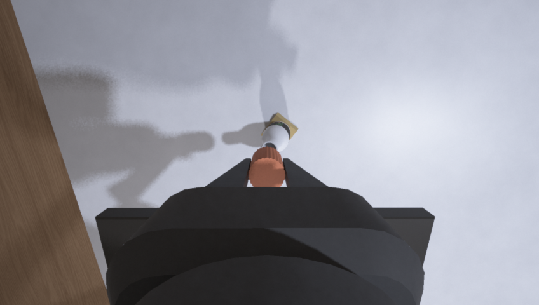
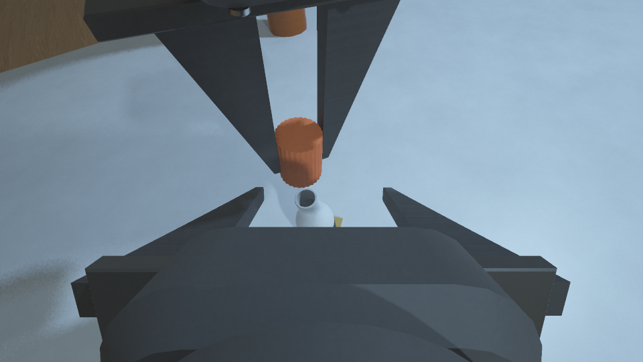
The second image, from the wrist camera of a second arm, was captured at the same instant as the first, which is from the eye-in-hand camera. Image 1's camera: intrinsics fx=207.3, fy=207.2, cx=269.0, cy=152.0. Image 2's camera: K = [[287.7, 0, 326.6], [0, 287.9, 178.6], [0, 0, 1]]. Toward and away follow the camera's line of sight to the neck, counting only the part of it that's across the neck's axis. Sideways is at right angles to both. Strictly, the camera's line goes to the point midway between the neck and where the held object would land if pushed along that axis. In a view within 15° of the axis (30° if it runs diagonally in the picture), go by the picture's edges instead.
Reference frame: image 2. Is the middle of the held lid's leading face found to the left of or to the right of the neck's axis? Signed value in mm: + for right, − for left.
3.2
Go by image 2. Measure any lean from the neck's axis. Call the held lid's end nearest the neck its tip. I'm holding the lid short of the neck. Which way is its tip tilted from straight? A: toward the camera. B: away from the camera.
A
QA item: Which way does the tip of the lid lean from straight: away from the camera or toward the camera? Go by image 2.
The tip leans 2.5° toward the camera.
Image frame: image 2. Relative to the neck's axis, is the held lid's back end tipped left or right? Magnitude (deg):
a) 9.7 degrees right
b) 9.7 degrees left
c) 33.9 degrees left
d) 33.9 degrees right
a
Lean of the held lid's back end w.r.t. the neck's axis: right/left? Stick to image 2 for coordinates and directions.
right
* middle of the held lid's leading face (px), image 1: (266, 161)
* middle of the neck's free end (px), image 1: (269, 149)
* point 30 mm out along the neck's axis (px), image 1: (262, 160)
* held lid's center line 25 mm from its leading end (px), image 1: (266, 173)
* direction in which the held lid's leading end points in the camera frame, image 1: [-0.01, -0.27, 0.96]
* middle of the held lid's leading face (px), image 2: (300, 170)
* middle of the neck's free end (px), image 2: (305, 198)
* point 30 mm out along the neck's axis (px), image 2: (296, 174)
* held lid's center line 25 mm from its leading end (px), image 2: (298, 138)
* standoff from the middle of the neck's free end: 31.5 mm
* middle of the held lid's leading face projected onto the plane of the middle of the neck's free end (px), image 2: (310, 195)
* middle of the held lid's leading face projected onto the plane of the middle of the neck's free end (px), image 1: (273, 149)
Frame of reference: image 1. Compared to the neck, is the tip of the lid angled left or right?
Left.
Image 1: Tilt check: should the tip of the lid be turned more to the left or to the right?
right
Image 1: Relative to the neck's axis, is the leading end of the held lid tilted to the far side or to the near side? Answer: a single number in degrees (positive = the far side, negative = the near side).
6.3
